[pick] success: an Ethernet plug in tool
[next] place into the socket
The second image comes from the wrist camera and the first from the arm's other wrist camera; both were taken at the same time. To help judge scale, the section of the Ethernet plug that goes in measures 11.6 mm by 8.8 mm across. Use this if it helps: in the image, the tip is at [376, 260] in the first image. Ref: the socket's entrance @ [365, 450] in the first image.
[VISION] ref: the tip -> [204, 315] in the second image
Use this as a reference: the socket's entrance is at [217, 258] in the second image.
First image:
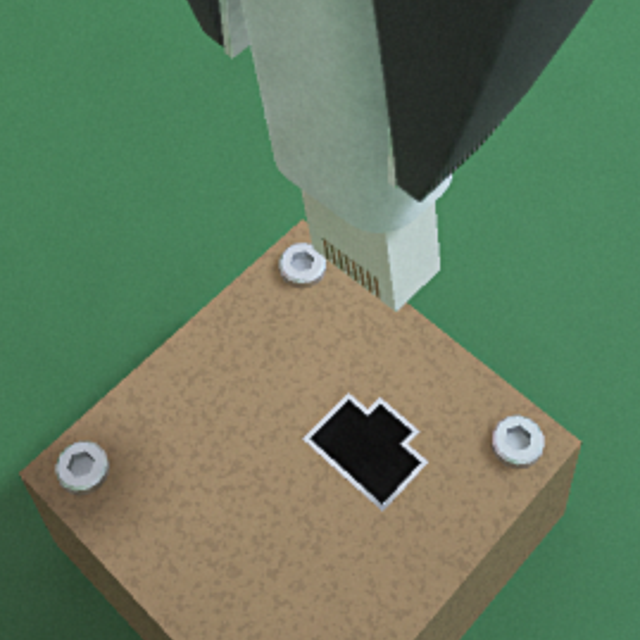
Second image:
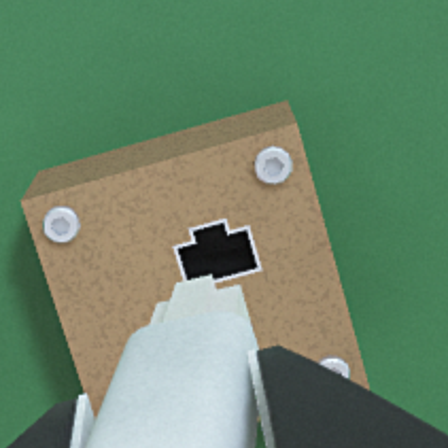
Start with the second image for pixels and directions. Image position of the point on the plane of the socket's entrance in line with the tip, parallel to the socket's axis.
[204, 238]
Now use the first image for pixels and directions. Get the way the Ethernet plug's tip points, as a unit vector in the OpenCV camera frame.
[0.10, 0.72, 0.69]
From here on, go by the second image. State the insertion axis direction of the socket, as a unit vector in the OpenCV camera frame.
[0.05, -0.24, 0.97]
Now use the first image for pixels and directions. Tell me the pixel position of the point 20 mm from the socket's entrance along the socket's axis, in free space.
[361, 372]
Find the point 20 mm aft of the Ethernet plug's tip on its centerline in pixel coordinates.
[357, 130]
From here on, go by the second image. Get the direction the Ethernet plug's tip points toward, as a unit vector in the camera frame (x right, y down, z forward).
[0.14, -0.27, 0.95]
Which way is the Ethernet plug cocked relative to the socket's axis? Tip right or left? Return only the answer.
right
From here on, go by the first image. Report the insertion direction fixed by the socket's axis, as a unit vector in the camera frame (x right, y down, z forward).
[0.03, 0.67, 0.74]
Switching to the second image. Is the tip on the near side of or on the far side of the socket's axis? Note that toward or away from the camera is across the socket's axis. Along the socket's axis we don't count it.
near side
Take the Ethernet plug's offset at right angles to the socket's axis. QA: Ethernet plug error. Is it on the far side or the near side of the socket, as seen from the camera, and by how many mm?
Near side, 3.5 mm
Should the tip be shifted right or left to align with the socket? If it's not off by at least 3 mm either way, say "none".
none
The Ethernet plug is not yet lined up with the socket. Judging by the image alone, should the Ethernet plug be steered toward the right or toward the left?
Toward the right
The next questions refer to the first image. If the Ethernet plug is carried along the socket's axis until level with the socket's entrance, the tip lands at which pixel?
[379, 421]
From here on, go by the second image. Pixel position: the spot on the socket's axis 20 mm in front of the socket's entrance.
[219, 297]
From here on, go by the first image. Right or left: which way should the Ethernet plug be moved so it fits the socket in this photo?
left
